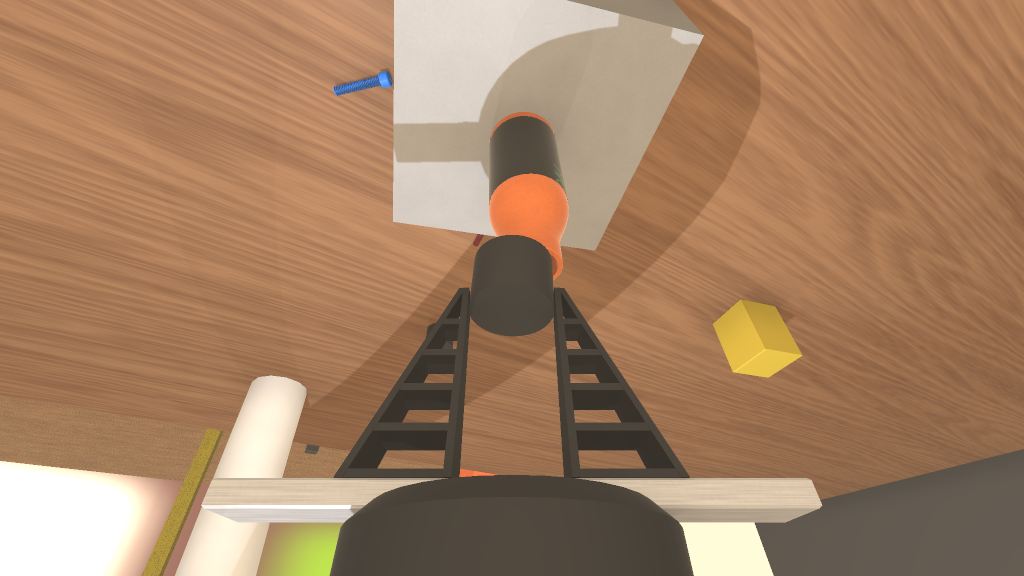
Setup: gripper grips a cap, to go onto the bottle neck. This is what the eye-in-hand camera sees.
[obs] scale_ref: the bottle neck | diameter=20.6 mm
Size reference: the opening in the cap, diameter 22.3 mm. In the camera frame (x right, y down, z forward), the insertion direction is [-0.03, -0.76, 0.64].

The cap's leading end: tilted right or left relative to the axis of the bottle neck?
Right
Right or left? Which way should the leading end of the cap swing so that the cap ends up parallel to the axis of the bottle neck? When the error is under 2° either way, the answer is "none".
Left
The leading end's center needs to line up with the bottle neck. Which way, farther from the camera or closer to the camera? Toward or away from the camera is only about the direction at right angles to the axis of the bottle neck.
Farther
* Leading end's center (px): (513, 263)
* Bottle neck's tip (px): (533, 268)
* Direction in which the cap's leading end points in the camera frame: [0.03, -0.76, 0.64]
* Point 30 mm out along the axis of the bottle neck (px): (540, 339)
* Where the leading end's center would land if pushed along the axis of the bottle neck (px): (513, 259)
